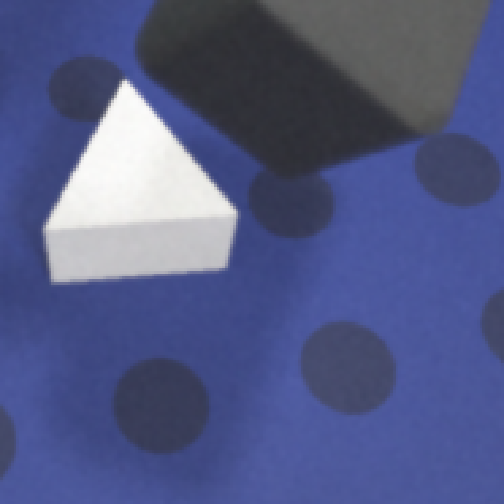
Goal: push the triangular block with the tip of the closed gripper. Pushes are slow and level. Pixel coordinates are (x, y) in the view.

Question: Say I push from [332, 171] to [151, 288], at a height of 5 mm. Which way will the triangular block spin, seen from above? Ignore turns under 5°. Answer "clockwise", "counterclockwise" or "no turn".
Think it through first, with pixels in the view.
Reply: In the view, it goes mostly left.
The center of mass is at [134, 201]. Projected to the push's height, it's at [134, 218].
The push's line passes below the center of mass.
Pushing left, below the center of mass, turns it clockwise.
Answer: clockwise
